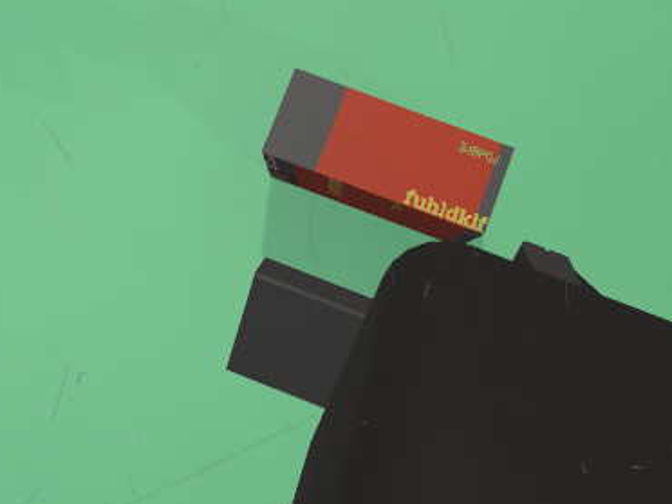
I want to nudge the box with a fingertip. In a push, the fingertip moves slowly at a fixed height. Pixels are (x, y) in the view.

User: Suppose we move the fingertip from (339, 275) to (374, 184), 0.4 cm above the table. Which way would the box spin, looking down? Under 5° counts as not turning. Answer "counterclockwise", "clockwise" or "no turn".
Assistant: no turn
